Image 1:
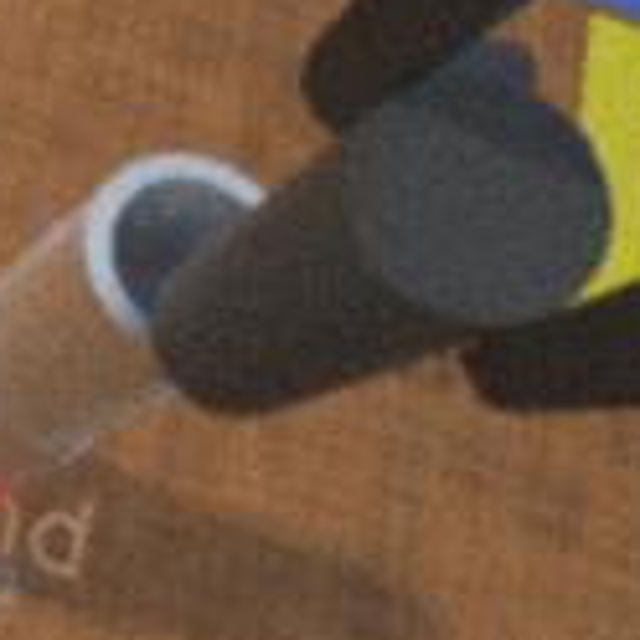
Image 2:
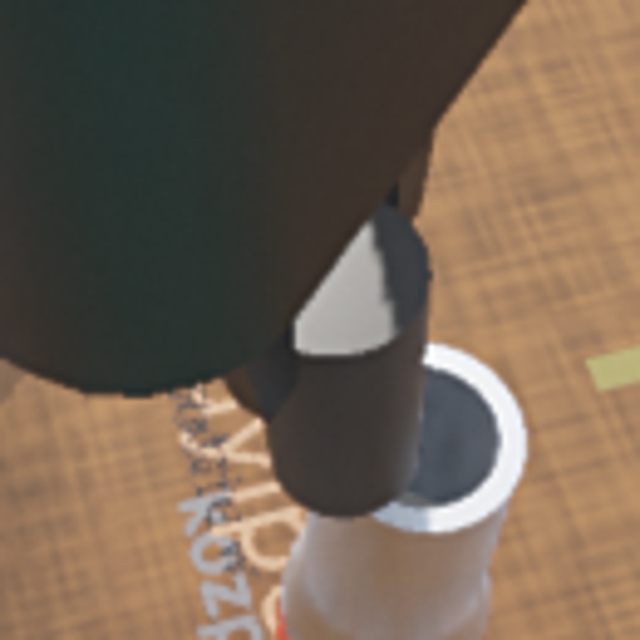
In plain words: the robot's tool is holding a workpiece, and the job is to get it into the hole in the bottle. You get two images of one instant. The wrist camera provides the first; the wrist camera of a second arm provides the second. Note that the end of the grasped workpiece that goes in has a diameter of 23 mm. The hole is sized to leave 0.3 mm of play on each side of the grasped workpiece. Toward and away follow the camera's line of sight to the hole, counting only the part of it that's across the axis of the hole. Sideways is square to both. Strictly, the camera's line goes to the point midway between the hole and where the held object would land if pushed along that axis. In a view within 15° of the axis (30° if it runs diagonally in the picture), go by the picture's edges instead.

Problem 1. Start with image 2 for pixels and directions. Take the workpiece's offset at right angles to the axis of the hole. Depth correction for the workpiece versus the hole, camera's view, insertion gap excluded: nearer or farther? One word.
farther
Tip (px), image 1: (235, 335)
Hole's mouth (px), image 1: (193, 257)
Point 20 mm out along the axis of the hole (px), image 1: (286, 195)
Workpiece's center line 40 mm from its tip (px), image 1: (440, 218)
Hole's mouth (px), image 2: (421, 435)
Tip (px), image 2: (343, 451)
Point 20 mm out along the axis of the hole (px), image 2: (435, 371)
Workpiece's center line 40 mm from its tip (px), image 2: (334, 295)
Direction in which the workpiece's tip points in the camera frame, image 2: [0.09, 0.61, 0.79]
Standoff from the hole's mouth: 8.5 mm
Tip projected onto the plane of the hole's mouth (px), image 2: (339, 476)
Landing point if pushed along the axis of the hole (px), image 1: (197, 356)
